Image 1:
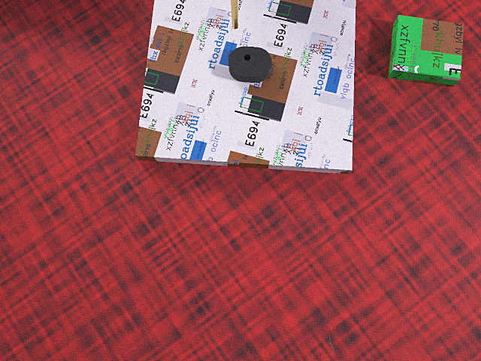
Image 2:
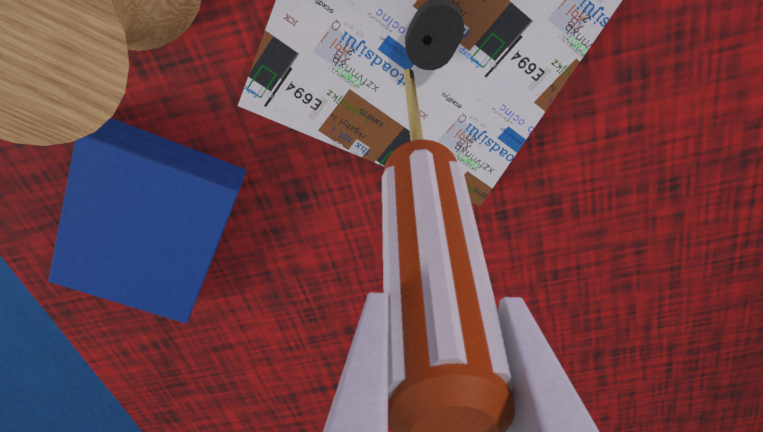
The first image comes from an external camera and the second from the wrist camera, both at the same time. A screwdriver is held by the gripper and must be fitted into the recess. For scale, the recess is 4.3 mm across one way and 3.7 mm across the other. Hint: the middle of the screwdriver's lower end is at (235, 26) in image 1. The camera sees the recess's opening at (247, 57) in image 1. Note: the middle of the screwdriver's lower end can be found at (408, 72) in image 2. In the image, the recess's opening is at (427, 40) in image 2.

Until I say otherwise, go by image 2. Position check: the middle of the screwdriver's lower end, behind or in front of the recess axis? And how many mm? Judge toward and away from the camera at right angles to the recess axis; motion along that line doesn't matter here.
Behind, 2.0 mm
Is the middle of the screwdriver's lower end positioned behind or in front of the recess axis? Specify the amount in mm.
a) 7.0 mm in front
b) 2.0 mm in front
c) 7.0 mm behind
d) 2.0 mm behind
d
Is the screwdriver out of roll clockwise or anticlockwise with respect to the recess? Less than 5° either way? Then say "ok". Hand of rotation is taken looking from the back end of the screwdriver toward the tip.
Anticlockwise
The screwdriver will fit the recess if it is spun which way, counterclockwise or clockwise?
clockwise
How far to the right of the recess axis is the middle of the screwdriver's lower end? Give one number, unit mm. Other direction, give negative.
-8.6
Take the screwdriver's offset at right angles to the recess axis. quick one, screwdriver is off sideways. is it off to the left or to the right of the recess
to the left
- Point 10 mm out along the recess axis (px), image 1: (247, 49)
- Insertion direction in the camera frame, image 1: [0.01, 0.22, 0.98]
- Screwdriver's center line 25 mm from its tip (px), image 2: (412, 102)
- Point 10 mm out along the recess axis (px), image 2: (429, 49)
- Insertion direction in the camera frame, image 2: [-0.01, -0.57, 0.82]
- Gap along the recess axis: 23.7 mm
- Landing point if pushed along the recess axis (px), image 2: (405, 50)
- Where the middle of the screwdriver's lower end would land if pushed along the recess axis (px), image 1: (236, 48)
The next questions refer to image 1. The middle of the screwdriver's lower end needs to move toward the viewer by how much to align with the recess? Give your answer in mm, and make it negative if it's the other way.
6.2
